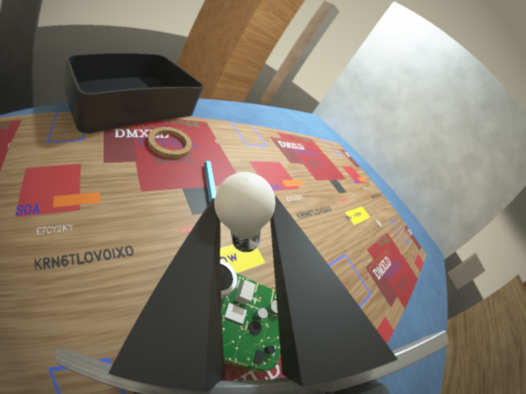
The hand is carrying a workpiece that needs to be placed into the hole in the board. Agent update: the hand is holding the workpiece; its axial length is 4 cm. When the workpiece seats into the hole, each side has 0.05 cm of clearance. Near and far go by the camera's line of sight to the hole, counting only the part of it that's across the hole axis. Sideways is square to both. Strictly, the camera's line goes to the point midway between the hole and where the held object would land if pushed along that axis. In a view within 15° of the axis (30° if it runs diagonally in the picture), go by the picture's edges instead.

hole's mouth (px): (219, 276)
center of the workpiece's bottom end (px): (246, 240)
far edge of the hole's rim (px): (227, 267)
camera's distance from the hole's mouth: 11.0 cm
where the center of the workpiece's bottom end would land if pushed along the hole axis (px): (233, 255)
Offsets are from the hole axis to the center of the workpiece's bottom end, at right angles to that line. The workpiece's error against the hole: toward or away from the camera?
Away
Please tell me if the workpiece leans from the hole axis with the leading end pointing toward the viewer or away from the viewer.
away
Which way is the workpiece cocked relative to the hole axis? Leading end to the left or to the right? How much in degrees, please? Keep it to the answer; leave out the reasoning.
right, 19°
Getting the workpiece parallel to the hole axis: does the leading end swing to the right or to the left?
left
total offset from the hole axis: 16.1 mm
